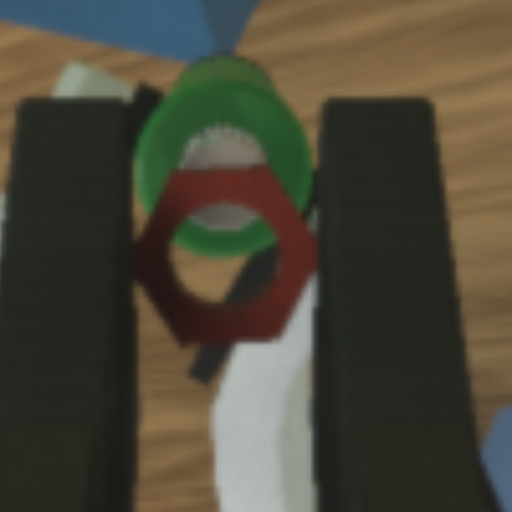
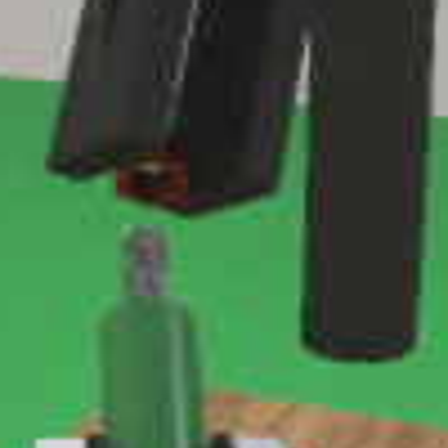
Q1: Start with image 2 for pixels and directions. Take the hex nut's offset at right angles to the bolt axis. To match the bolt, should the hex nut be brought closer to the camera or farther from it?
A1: Farther

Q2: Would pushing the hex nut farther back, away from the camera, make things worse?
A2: No

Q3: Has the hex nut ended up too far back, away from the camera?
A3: No

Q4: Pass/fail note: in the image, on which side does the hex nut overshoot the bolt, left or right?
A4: Right

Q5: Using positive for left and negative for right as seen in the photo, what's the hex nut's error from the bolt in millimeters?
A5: -1.8 mm

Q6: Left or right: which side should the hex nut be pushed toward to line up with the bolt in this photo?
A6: left
